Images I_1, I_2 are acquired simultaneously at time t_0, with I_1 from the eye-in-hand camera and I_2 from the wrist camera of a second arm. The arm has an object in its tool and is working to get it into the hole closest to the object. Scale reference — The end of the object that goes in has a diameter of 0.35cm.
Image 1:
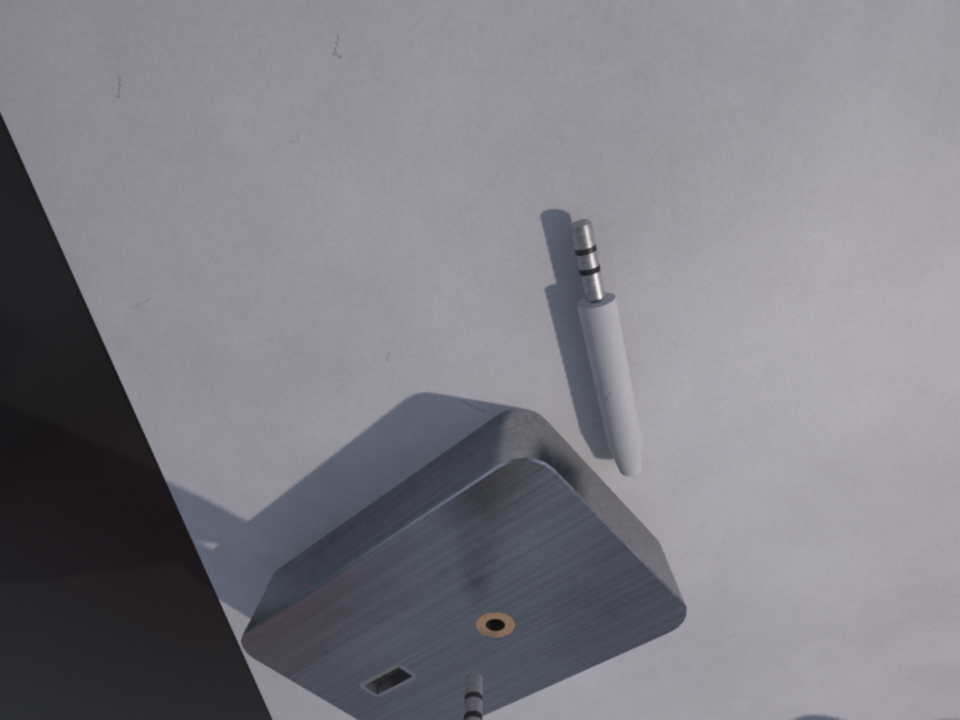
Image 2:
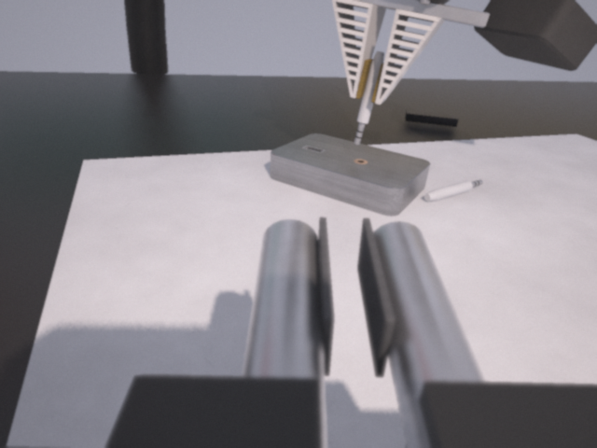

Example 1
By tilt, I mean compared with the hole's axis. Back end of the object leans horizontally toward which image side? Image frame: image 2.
Right
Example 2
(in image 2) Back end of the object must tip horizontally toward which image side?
Left
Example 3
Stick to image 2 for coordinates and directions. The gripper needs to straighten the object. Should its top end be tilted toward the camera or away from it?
toward
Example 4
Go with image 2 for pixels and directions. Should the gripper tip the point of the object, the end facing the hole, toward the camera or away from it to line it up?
Away from it
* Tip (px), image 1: [473, 676]
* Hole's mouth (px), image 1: [495, 624]
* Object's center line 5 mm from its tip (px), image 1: [473, 701]
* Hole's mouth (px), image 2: [360, 161]
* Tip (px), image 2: [356, 144]
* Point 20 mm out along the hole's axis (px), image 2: [365, 129]
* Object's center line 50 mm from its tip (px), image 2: [379, 57]
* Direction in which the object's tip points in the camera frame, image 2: [-0.18, 0.87, 0.47]
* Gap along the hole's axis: 9.5 mm
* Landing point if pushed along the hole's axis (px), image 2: [354, 159]
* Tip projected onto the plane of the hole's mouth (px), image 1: [475, 630]
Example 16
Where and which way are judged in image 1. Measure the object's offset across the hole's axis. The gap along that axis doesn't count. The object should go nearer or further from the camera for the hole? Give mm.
Nearer, 2.2 mm.
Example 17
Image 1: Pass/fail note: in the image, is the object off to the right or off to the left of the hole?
Off to the left
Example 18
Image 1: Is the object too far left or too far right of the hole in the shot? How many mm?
Left, 4.4 mm
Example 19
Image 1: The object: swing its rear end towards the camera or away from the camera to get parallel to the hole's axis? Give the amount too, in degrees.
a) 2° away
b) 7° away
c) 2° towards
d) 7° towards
b
